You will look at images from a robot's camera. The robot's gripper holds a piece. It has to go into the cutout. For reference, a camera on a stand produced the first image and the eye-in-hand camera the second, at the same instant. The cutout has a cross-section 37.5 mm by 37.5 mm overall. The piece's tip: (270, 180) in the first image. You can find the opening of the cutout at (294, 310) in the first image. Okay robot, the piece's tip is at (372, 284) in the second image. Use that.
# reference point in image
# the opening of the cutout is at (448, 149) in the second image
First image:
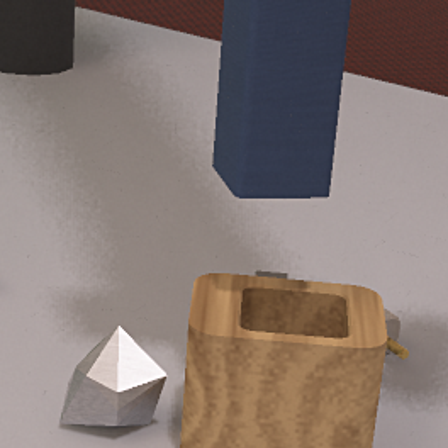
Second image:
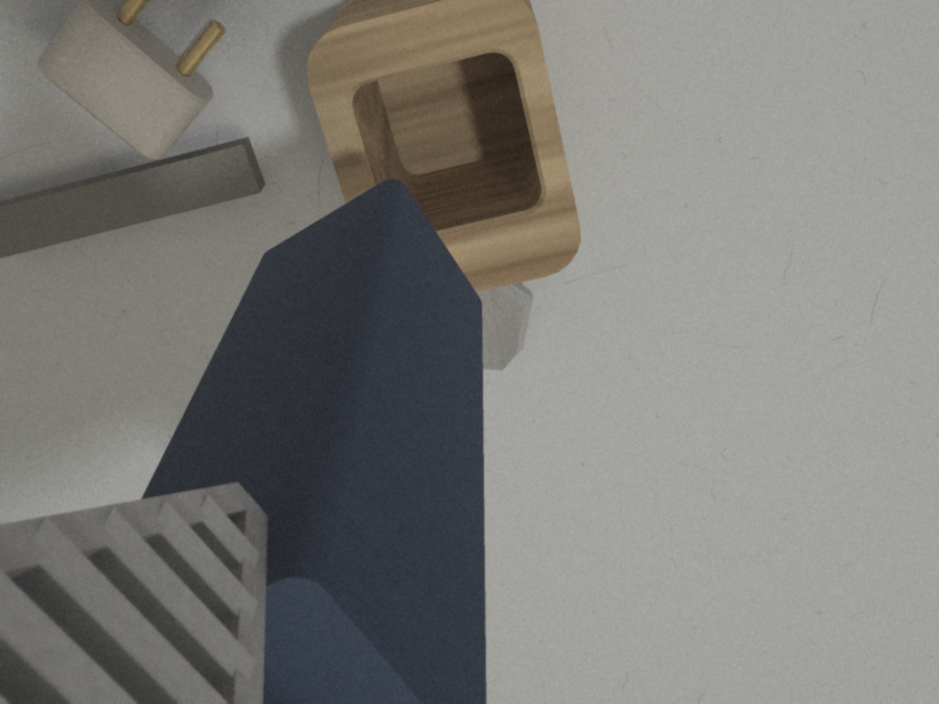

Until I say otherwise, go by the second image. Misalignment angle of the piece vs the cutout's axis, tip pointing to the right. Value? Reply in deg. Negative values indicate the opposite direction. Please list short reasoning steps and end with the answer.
Tip at (372, 284)
50 mm back along its center line: (344, 410)
If it were straight, that would be at (344, 410)
The difference has a component of 0.0 px to the right
At about 6.38 px/mm, that's 0.0 / 6.38 = 0.0 mm
Its rear end leans asin(0.0 / 50) = 0° that way
So: 0
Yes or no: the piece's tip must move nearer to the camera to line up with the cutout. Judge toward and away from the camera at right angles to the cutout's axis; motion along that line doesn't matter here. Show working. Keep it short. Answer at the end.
The second image: tip at (372, 284), cutout at (448, 149)
The first image: tip at (270, 180), cutout at (294, 310)
Let g be the gap along the axis, d the offset away from the second image's camera, and s the offset to the right in the second image
s ≈ -11.2 mm
In the second image it looks 27.9 mm out along the axis: 0.28 g + 0.96 d + 0.08 s = 27.9
In the first image it looks 43.7 mm out along the axis: 0.91 g + 0.15 d - 0.39 s = 43.7
Solving: g = 40.2 mm, d = 18.3 mm
So: yes
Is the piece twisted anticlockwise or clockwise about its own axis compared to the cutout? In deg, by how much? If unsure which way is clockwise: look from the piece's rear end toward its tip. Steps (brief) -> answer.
Across its tip, its midline runs from (324, 216) to (418, 348)
Matched to the cutout, that would run from (348, 206) to (395, 357)
So it's rolled about 17° anticlockwise
So: anticlockwise, 17°
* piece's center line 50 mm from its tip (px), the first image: (283, 37)
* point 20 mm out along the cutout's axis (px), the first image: (300, 257)
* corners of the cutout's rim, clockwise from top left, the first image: (242, 283), (345, 292), (349, 338), (239, 328)
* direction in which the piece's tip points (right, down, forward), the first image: [-0.13, 0.87, 0.47]
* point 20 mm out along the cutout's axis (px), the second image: (446, 176)
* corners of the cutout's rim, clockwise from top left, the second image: (345, 89), (509, 48), (545, 207), (392, 242)
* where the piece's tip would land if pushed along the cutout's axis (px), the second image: (388, 217)
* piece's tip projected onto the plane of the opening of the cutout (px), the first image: (260, 286)
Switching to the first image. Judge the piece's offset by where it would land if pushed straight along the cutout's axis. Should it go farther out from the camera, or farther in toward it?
Farther in toward the camera, 17.4 mm.
